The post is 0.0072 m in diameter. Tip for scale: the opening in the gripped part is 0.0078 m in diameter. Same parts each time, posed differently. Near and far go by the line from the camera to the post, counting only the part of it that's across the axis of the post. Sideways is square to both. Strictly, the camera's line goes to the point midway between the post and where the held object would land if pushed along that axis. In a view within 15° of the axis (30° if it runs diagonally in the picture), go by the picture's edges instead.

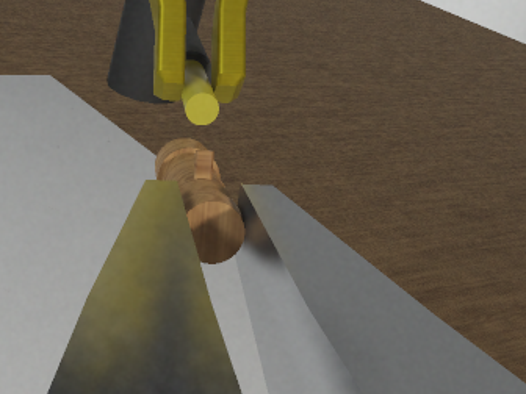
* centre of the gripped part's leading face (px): (183, 166)
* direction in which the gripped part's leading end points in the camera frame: [0.05, -0.20, 0.98]
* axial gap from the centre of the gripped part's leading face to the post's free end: 18.6 mm

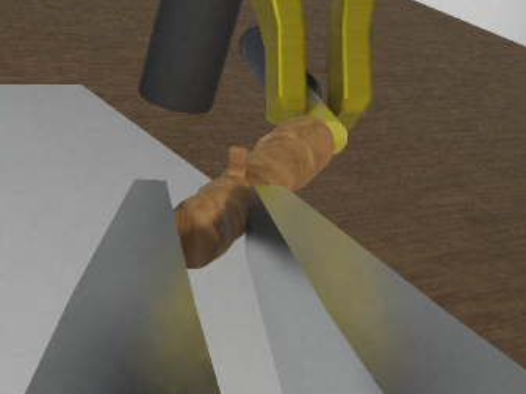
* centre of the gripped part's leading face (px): (305, 143)
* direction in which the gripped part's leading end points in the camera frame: [0.49, -0.29, 0.83]
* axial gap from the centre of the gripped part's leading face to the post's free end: 7.0 mm

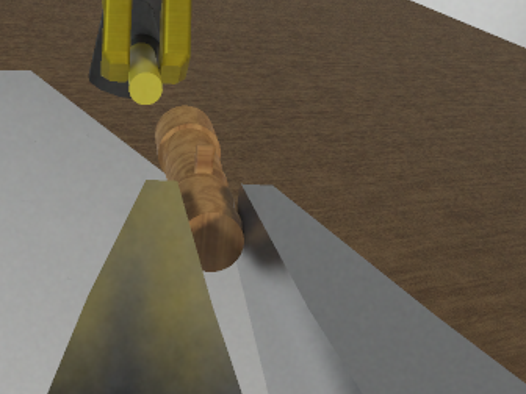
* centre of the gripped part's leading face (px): (184, 133)
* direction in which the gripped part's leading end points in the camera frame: [0.05, -0.33, 0.94]
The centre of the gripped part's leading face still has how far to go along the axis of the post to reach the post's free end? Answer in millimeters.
Can't tell exactly from nearly end-on: about 3 to 25 mm. A side view would settle it.

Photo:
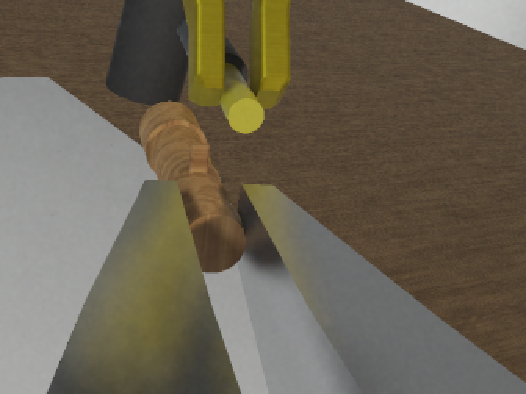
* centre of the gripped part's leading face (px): (168, 129)
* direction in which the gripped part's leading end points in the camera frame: [-0.01, -0.35, 0.94]
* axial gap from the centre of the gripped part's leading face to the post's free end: 2.7 mm

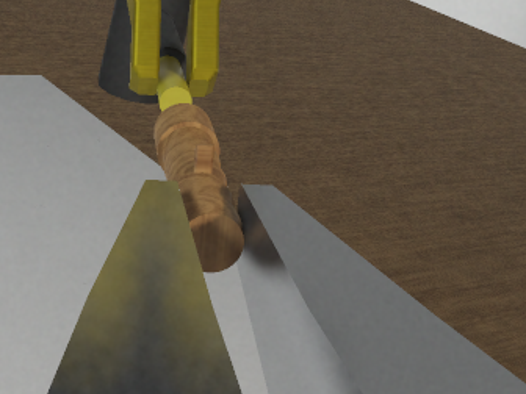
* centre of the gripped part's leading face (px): (182, 130)
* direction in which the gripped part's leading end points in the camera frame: [0.05, -0.34, 0.94]
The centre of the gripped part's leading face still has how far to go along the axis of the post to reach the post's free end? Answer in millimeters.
Can't tell exactly from nearly end-on: about 7 to 29 mm. A side view would settle it.

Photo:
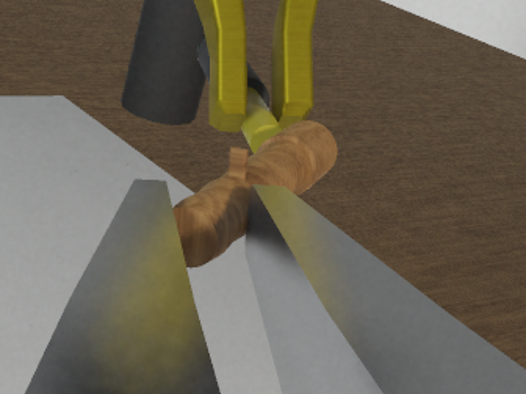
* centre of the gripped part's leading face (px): (307, 149)
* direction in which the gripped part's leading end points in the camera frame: [0.50, -0.26, 0.83]
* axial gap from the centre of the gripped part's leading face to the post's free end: 3.5 mm

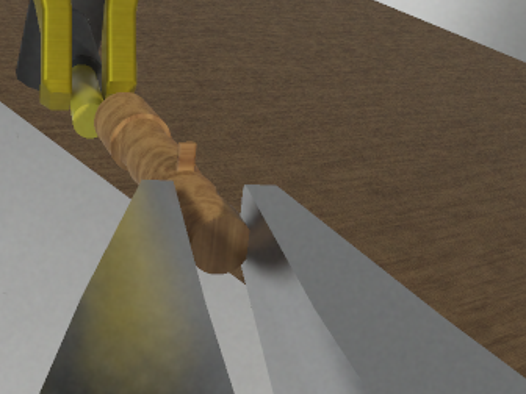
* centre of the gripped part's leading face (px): (122, 119)
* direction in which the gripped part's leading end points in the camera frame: [-0.18, -0.38, 0.91]
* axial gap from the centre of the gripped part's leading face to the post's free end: 3.0 mm

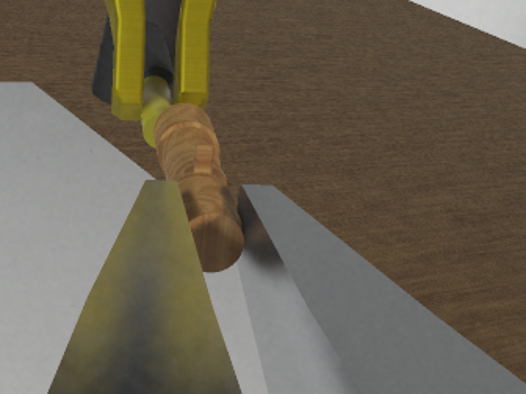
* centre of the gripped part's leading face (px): (182, 130)
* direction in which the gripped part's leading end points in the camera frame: [0.05, -0.34, 0.94]
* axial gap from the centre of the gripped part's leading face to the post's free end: 0.2 mm
